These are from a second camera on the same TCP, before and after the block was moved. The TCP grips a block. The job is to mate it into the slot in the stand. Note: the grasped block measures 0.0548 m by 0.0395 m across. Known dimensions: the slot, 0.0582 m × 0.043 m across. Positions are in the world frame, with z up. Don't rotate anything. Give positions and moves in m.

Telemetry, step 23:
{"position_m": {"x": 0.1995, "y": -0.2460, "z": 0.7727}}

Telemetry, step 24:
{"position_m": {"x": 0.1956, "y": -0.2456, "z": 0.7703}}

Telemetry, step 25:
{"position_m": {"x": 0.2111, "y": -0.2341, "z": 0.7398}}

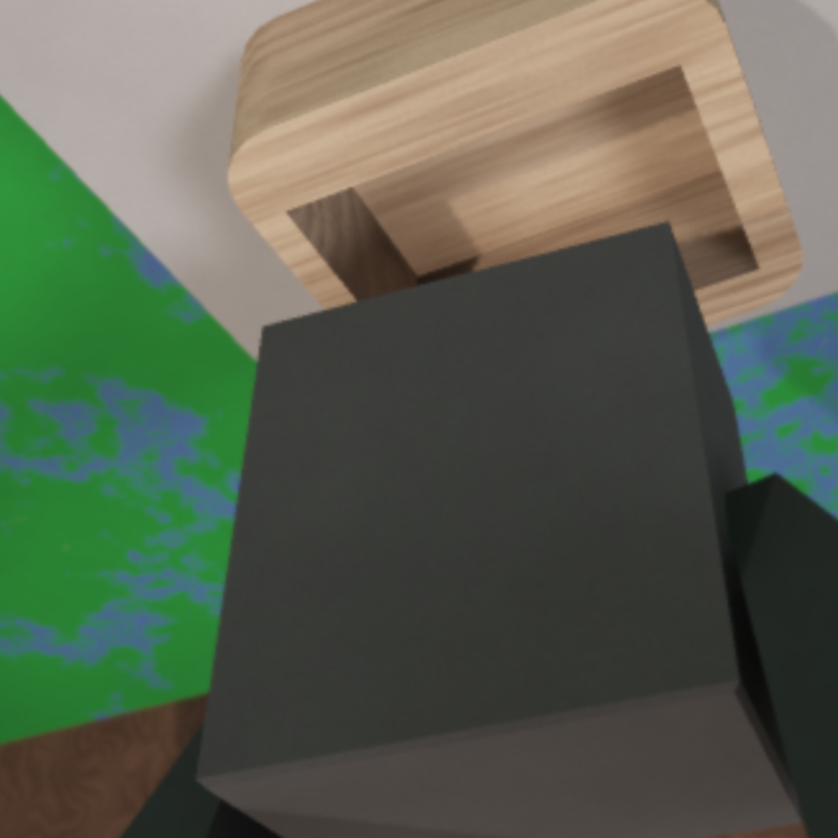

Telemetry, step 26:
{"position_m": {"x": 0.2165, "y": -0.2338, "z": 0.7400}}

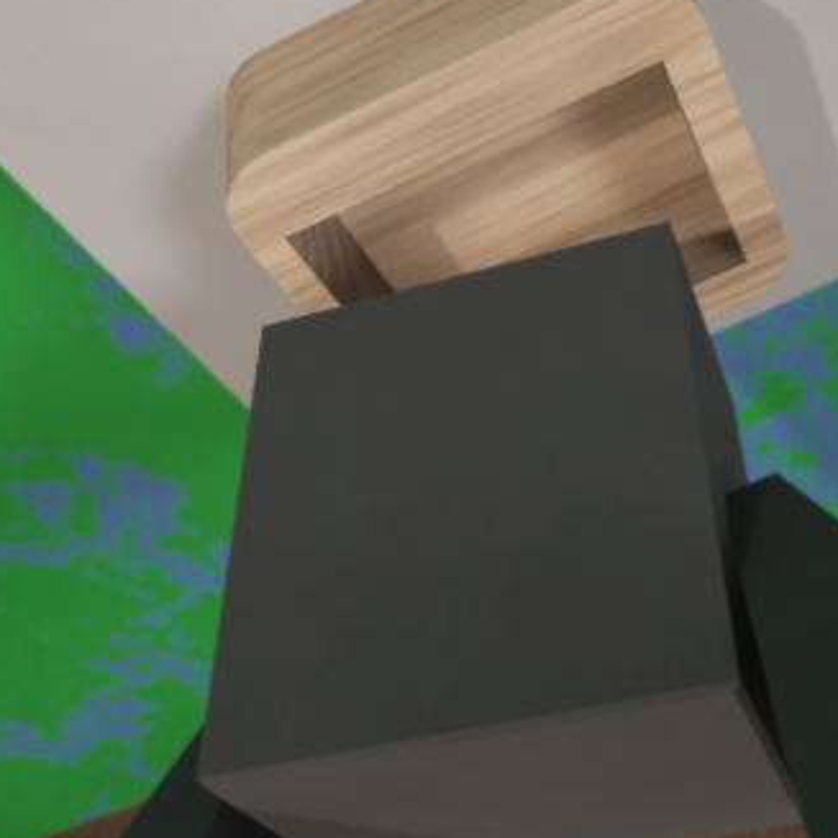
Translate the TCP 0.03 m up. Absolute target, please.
{"x": 0.2165, "y": -0.2338, "z": 0.7700}
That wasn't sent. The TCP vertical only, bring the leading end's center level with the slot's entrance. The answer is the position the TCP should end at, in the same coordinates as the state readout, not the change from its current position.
{"x": 0.2165, "y": -0.2338, "z": 0.7194}
